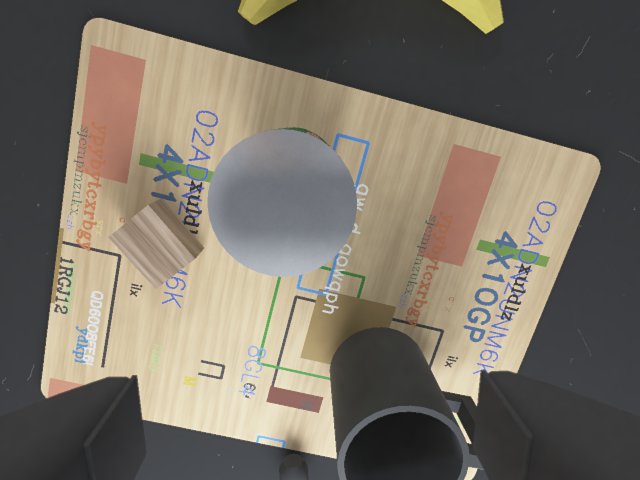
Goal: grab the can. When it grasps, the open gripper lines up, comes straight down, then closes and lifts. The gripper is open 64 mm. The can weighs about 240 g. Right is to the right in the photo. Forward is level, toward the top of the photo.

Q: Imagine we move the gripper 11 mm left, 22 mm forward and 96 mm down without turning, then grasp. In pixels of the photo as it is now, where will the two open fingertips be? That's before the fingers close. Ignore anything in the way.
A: (198, 207) and (363, 207)

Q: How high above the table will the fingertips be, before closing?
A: 119 mm

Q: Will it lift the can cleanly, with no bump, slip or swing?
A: Yes.

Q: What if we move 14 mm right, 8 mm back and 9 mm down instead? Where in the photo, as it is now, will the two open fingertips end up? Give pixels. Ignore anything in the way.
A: (226, 422) and (520, 416)
